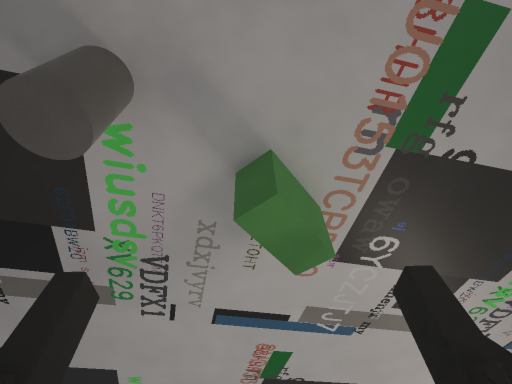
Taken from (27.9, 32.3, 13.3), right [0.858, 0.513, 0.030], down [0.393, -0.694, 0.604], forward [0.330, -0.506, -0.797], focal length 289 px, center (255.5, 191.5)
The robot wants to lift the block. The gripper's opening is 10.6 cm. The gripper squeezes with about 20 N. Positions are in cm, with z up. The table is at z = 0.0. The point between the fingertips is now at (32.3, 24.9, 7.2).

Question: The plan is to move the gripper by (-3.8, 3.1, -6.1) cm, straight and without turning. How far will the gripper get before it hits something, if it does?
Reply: About 4.5 cm

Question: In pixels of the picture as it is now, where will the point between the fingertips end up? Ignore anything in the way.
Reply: (204, 92)

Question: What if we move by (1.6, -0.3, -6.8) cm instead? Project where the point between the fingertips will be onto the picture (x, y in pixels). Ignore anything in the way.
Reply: (270, 189)

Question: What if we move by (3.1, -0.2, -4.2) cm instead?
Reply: (298, 230)

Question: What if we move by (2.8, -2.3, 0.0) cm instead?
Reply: (278, 330)
